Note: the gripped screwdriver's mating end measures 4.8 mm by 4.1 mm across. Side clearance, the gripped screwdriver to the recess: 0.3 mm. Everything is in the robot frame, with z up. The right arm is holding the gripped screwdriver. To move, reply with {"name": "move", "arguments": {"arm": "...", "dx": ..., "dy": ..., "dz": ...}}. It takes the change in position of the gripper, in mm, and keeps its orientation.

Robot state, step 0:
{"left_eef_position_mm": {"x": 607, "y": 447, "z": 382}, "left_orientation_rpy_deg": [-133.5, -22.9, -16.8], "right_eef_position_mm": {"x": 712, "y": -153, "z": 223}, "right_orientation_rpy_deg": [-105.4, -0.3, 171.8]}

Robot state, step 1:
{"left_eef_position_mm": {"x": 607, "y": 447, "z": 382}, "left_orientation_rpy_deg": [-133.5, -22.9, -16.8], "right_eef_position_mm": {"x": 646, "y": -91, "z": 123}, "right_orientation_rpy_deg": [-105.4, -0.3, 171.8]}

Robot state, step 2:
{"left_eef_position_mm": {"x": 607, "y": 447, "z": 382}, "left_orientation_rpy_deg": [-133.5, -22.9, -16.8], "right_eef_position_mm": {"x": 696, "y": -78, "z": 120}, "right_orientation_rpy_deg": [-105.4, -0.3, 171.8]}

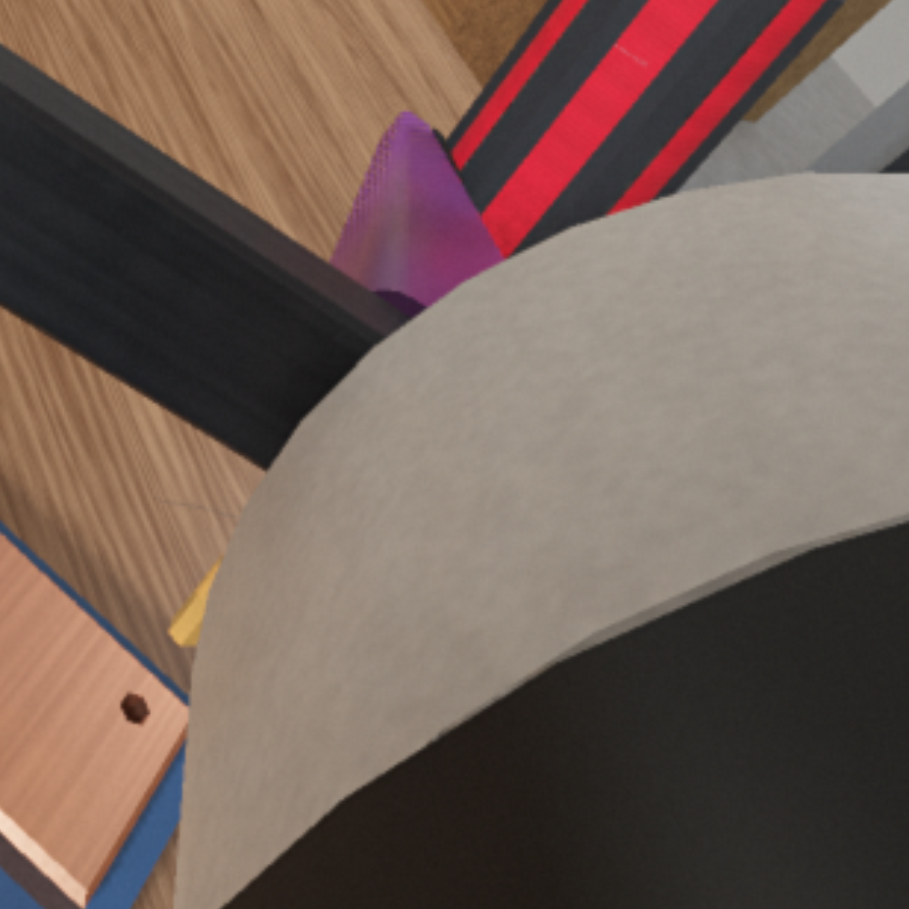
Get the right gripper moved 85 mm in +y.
{"name": "move", "arguments": {"arm": "right", "dx": 0, "dy": 85, "dz": 0}}
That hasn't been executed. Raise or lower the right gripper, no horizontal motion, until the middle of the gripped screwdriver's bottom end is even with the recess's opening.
{"name": "move", "arguments": {"arm": "right", "dx": 0, "dy": 0, "dz": -22}}
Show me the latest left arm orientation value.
[-133.5, -22.9, -16.8]
